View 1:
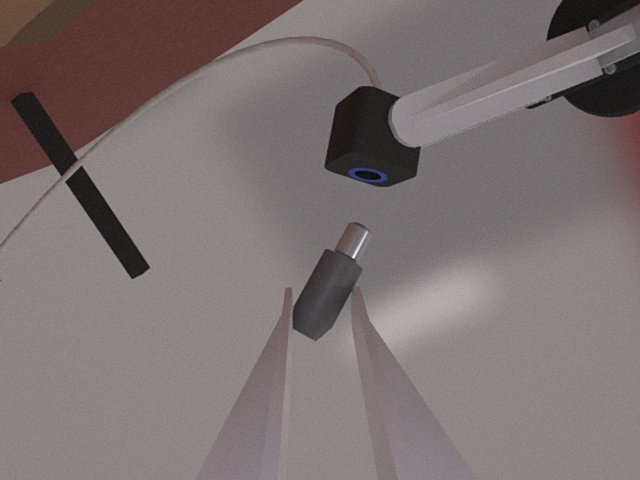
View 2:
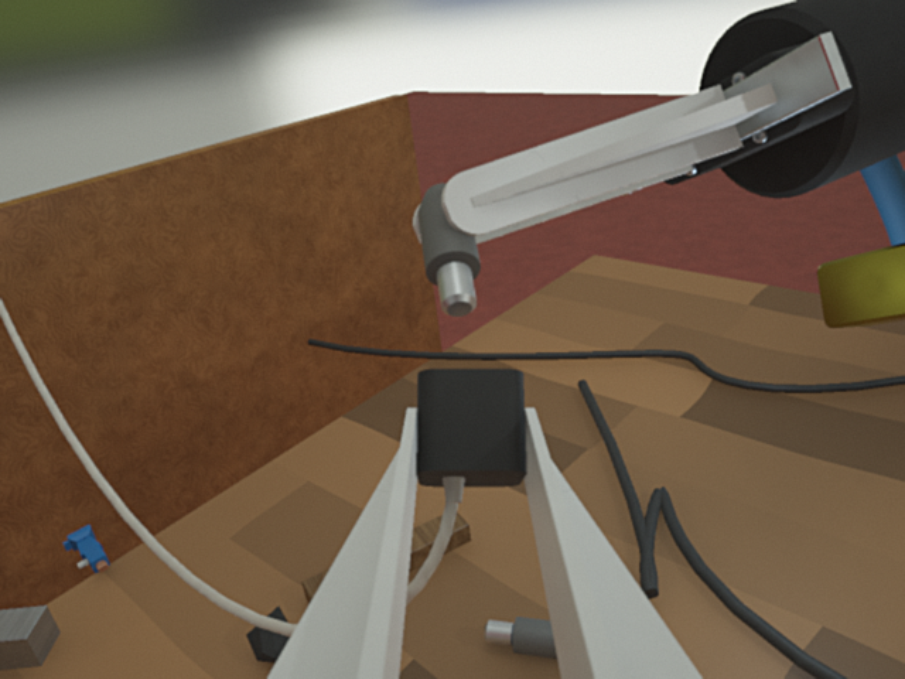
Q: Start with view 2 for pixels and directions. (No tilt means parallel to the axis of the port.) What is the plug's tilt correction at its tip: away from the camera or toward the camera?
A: The tip needs 17° away from the camera.
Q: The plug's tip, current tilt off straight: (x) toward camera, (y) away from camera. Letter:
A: x
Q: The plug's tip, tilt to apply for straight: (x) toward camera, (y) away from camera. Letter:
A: y
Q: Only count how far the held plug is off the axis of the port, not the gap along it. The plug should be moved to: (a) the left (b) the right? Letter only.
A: a
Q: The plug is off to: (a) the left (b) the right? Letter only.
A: b
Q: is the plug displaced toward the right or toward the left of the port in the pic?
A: toward the right
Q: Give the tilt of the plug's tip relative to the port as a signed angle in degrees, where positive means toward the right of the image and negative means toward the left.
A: +7°
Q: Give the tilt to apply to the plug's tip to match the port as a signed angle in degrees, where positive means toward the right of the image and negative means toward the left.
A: -7°
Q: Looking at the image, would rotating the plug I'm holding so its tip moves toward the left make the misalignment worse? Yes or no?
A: No
